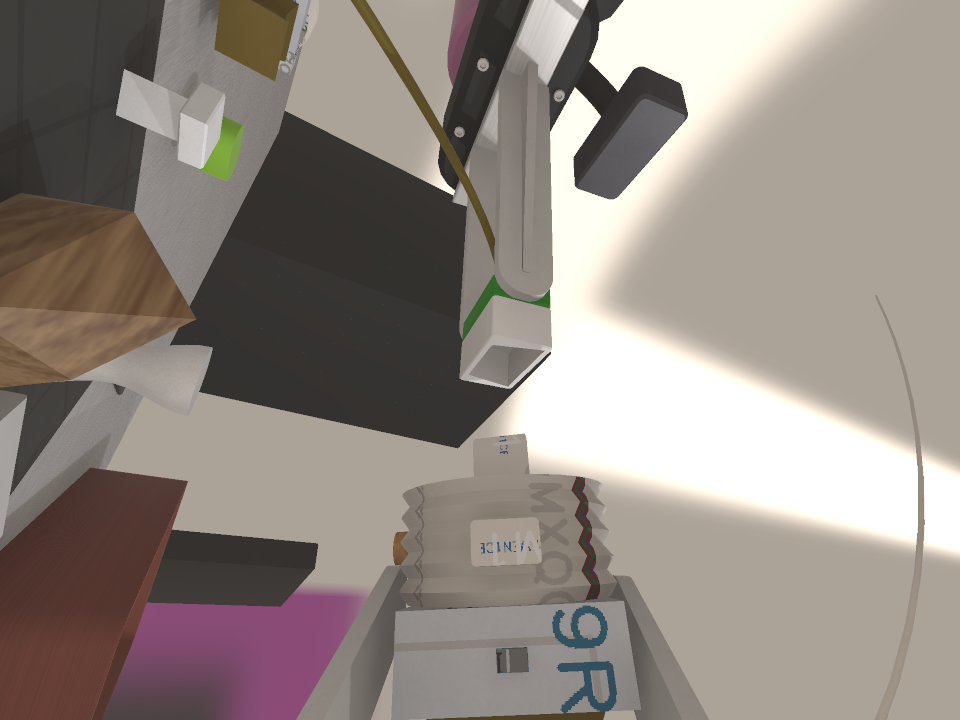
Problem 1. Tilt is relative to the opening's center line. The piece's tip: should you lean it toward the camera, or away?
away
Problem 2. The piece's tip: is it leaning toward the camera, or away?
toward
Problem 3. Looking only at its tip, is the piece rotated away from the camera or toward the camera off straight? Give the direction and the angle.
Toward the camera, 3°
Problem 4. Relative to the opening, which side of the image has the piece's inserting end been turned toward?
Left
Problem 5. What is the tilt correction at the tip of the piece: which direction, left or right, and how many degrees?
Right, 5°
